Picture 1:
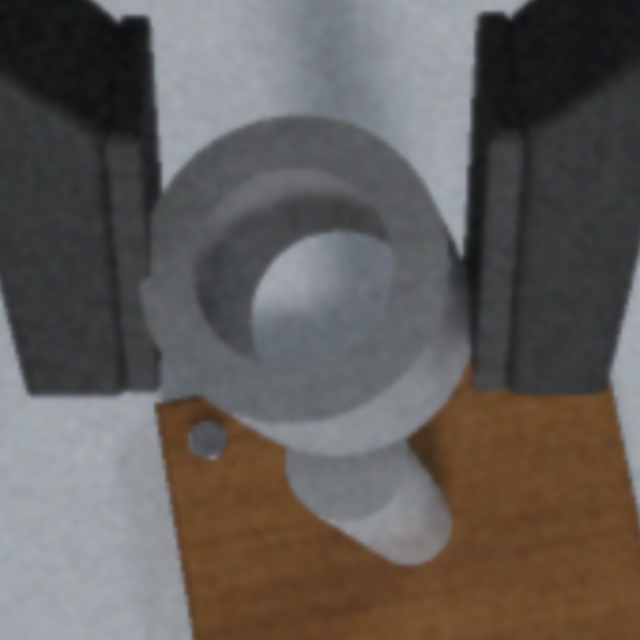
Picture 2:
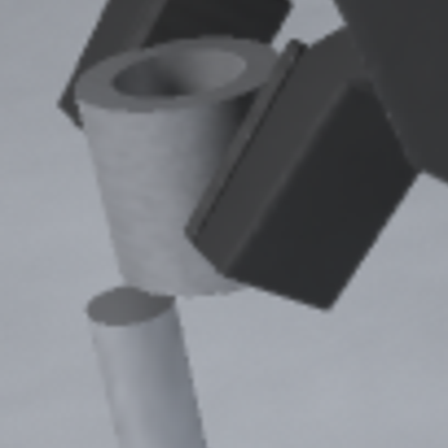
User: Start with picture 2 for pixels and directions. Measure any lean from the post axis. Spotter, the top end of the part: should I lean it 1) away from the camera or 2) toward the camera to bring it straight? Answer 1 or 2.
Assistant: 2
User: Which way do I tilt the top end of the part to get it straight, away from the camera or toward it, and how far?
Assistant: Toward the camera, 2.4 degrees
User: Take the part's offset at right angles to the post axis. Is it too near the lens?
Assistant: No
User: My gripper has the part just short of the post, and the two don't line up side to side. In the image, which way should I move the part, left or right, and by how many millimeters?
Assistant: Left, 9.9 mm
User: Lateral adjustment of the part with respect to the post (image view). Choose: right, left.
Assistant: Left
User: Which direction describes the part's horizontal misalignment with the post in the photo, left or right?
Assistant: Right
